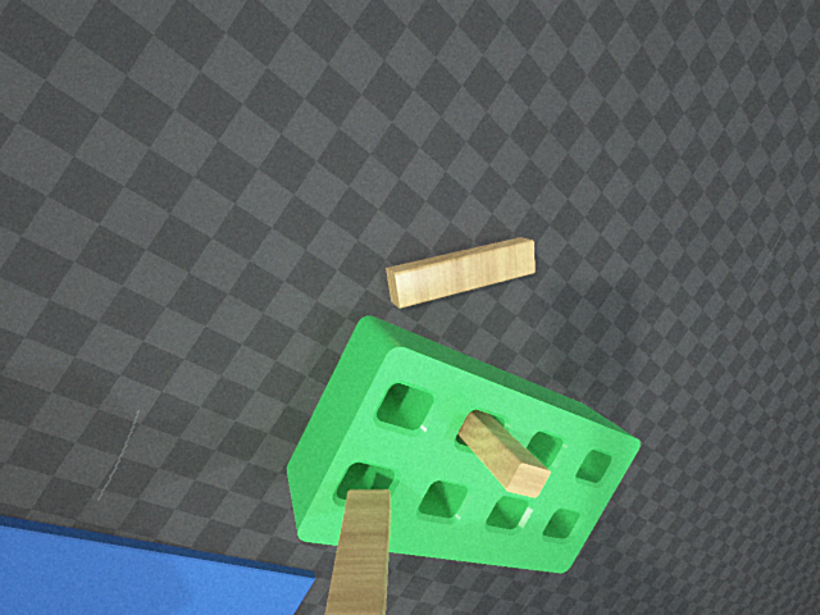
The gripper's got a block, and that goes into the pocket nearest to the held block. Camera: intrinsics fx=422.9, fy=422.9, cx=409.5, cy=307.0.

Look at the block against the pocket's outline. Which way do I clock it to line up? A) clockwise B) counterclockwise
A
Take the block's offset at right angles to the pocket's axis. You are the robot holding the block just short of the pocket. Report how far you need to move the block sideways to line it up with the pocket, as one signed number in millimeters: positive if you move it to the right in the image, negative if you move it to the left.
+1 mm
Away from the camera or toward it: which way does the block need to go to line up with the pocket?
toward
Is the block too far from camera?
Yes
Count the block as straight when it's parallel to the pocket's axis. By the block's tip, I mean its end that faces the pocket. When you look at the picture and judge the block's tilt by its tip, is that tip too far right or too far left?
The tip is too far right.
